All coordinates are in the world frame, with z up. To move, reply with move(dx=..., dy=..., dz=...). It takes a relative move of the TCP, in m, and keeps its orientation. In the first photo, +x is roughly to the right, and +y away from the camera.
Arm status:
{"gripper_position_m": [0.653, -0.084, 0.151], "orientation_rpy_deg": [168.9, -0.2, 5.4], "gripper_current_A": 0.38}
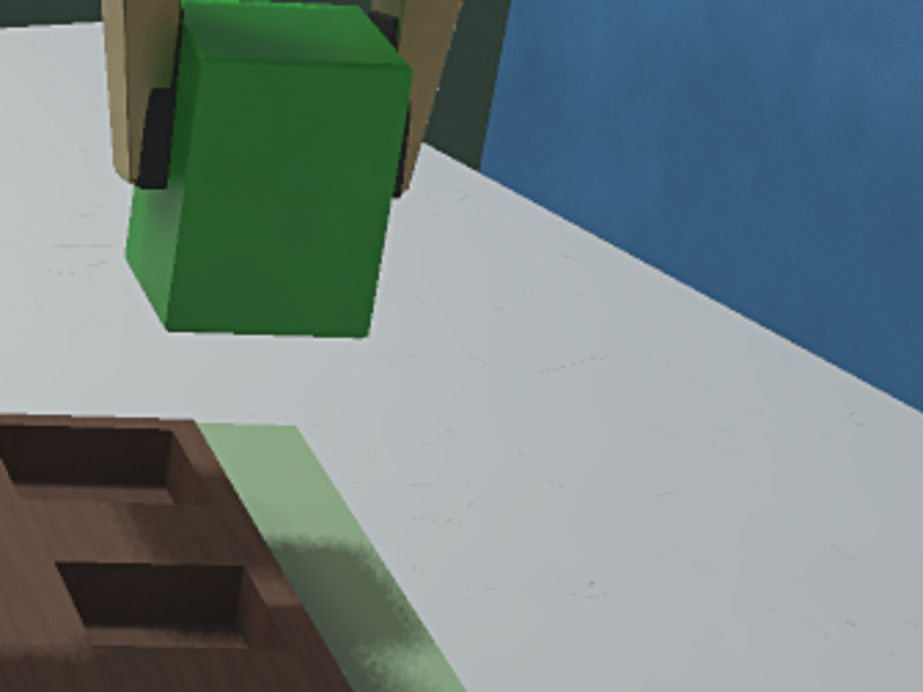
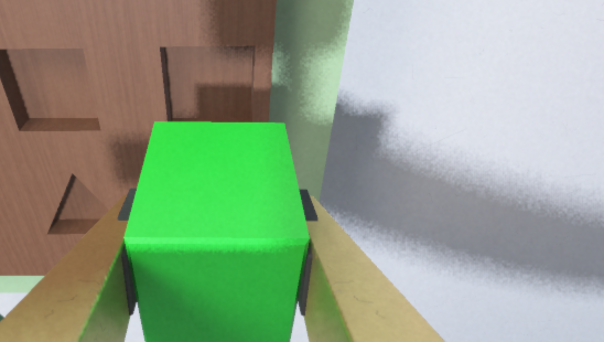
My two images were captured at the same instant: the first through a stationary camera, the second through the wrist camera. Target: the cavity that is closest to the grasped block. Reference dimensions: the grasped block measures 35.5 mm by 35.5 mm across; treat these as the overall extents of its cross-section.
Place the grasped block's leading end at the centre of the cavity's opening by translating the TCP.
move(dx=-0.005, dy=-0.001, dz=-0.058)
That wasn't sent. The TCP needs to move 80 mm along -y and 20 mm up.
move(dx=0.000, dy=-0.080, dz=0.020)
